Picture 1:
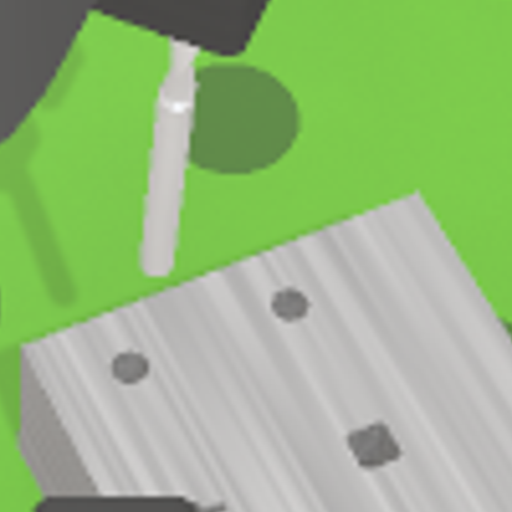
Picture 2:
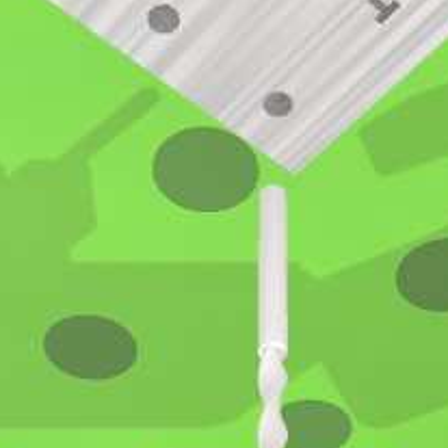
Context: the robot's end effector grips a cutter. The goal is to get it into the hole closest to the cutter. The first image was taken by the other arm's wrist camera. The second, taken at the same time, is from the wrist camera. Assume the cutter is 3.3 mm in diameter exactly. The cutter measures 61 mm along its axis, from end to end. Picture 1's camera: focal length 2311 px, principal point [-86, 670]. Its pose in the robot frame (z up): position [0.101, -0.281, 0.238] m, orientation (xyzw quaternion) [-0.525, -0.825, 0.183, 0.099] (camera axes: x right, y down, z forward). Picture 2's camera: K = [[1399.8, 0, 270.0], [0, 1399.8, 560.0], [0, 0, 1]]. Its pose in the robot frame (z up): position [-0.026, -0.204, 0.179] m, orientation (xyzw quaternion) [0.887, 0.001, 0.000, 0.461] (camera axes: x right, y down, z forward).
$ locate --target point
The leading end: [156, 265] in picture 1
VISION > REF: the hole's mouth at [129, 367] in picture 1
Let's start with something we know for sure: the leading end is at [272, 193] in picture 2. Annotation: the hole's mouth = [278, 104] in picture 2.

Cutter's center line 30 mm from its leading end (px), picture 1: [179, 73]
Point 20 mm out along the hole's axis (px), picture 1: [141, 262]
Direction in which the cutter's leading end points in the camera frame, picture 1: [0.03, 0.41, 0.91]
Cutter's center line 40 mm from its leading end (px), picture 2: [273, 441]
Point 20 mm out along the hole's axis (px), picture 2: [278, 205]
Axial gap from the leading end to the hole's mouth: 19.3 mm
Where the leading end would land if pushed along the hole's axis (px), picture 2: [272, 95]
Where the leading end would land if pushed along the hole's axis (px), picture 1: [144, 366]

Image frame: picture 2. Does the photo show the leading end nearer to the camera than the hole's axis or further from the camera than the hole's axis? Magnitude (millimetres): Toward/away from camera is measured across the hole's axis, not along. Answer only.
Nearer, 1.4 mm

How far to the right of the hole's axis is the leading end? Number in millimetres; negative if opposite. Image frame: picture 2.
-0.7

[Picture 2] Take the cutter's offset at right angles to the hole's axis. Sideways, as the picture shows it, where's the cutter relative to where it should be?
Too far left

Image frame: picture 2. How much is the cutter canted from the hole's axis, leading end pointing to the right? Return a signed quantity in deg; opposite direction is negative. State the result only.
0.0
